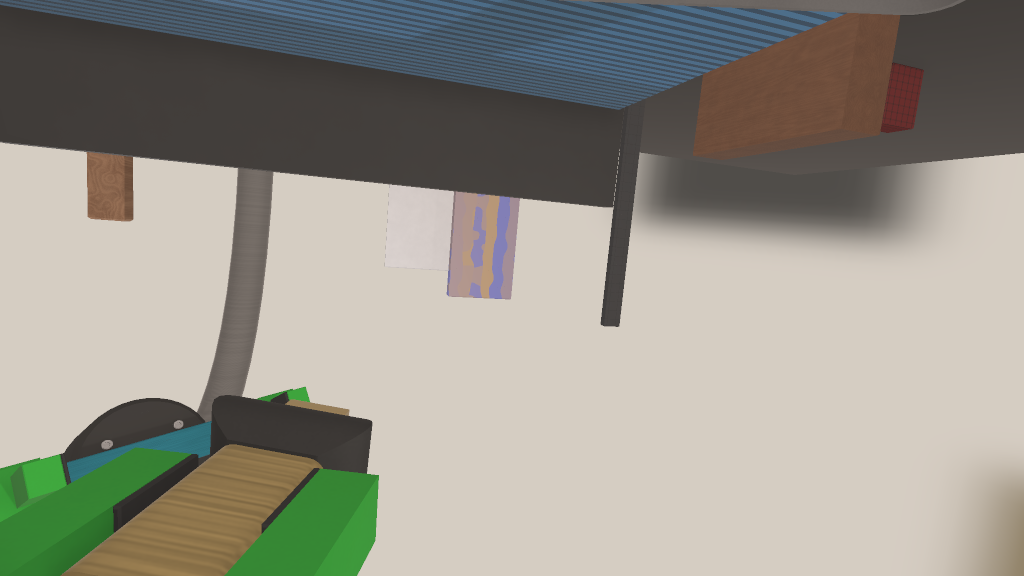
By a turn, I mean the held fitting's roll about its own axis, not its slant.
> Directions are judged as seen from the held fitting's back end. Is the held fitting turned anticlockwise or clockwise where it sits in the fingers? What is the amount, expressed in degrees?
clockwise, 4 degrees
